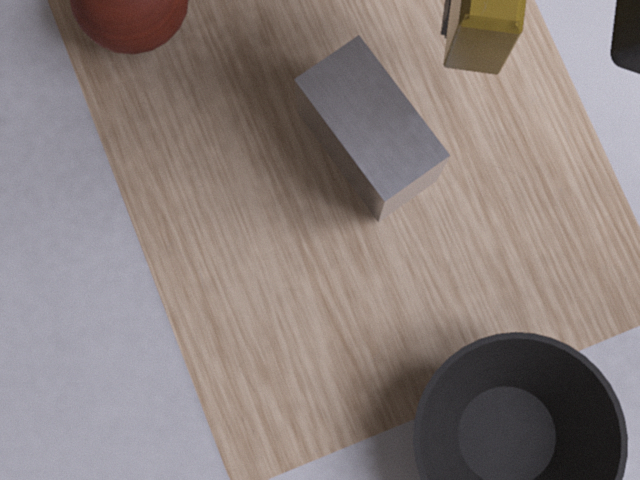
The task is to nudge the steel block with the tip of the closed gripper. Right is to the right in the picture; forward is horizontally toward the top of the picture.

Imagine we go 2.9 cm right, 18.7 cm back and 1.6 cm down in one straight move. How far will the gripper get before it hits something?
About 16.0 cm
